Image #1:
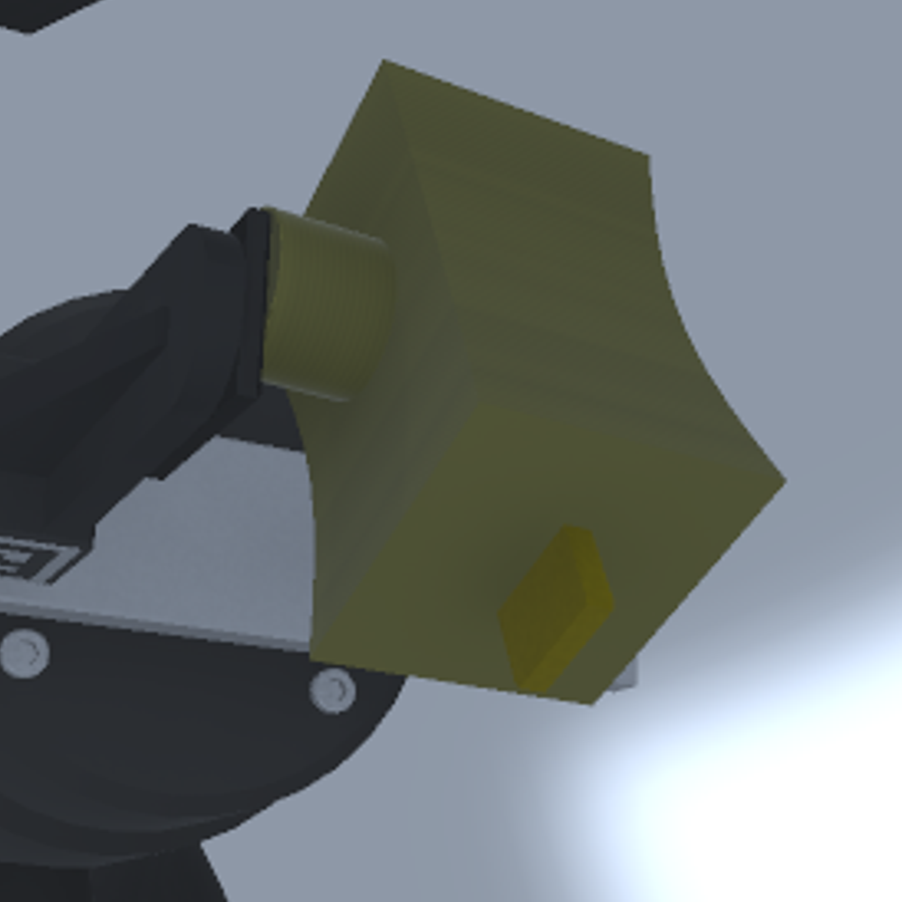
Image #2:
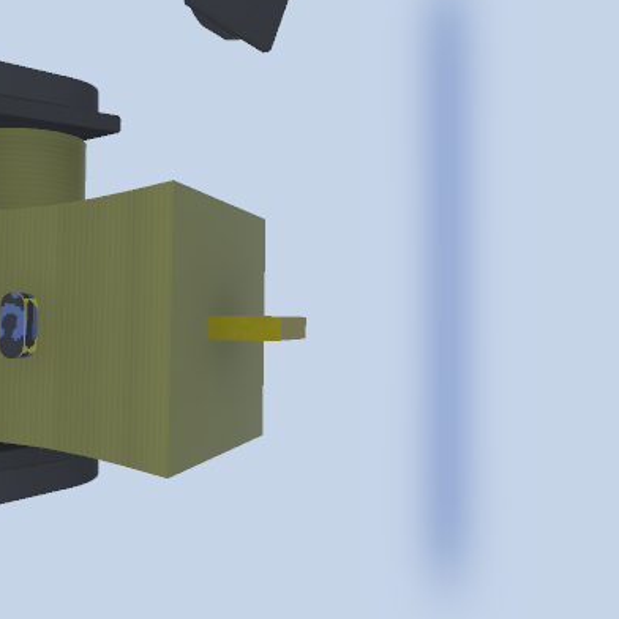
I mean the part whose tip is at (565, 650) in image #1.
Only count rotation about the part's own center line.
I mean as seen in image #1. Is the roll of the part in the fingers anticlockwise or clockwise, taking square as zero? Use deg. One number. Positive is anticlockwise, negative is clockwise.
-2.7
